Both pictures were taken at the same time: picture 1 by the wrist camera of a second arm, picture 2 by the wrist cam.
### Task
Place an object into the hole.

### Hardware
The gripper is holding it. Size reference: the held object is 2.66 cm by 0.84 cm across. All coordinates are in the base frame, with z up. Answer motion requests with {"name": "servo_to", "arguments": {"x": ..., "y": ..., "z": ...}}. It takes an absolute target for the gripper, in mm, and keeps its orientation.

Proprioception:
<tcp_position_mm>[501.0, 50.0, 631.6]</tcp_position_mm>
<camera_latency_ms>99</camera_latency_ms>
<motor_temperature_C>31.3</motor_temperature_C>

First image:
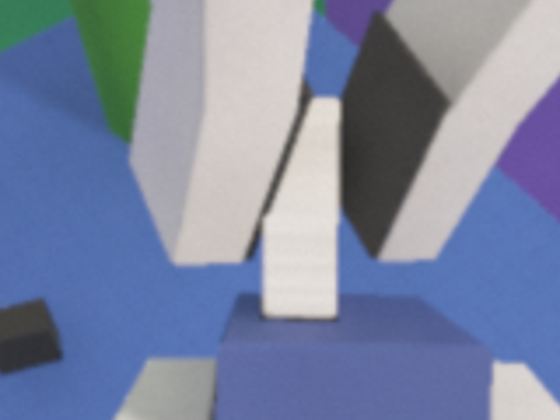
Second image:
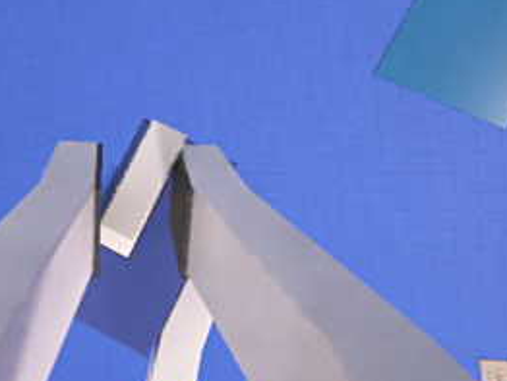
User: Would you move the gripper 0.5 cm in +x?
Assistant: {"name": "servo_to", "arguments": {"x": 506.0, "y": 50.0, "z": 631.6}}
